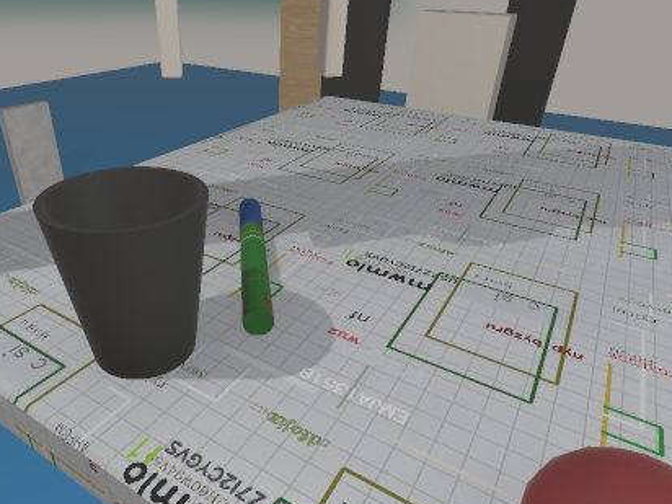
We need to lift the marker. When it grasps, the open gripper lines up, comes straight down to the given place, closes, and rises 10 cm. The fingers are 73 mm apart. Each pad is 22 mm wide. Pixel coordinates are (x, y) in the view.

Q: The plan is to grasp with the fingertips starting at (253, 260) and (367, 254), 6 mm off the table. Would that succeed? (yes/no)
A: no
